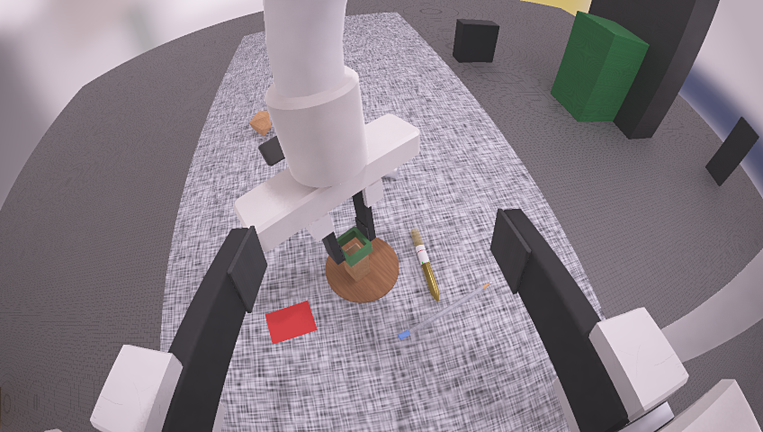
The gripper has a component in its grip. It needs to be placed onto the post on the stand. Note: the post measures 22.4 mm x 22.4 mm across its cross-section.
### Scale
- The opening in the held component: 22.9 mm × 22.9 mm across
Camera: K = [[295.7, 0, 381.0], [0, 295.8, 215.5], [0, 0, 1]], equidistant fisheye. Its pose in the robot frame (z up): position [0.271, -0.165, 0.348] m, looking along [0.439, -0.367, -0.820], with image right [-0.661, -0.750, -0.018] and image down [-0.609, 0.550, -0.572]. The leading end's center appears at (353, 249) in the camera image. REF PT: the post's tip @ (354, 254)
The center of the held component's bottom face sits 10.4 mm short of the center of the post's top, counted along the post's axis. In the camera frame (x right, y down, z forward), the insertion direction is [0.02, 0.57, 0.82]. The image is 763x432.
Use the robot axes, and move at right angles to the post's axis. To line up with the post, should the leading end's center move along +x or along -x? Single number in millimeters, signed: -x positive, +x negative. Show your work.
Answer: Move right ≈ 0.1 mm, along [-0.48, -0.88, 0.00]
Move to the far side ≈ -0.1 mm, along [0.88, -0.48, 0.00]
x: 0.1 × -0.48 + -0.1 × 0.88 = -0.1 mm
=> 0.1

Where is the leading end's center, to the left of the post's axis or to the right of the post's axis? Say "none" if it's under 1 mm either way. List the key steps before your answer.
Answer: Leading end at (353, 249), post at (354, 254)
Gap along the axis ≈ 10.4 mm
Pushed straight on, it lands at (354, 253)
Its miss has a component of 0.0 px left
Scale that way ≈ 0.88 px/mm
Offset = 0.0 / 0.88 = 0.0 mm
=> none

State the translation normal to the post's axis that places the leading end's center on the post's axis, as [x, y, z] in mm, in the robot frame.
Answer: [-0.1, 0.0, 0.0]

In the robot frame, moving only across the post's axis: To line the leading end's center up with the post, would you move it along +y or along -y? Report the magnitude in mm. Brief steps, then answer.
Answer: Move right ≈ 0.1 mm, along [-0.48, -0.88, 0.00]
Move to the far side ≈ -0.1 mm, along [0.88, -0.48, 0.00]
y: 0.1 × -0.88 + -0.1 × -0.48 = 0.0 mm
=> 0.0 mm

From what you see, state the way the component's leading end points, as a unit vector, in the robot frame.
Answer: [-0.03, -0.03, -1.00]

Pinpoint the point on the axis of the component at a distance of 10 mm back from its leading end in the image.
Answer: (352, 245)

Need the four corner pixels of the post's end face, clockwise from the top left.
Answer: (343, 253), (355, 244), (366, 254), (353, 264)

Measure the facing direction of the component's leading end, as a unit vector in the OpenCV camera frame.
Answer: [0.06, 0.58, 0.81]

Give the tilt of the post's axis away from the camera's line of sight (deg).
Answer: 28°

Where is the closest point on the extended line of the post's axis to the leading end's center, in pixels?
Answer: (353, 249)

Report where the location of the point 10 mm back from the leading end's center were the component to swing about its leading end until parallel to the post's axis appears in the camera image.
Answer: (352, 245)
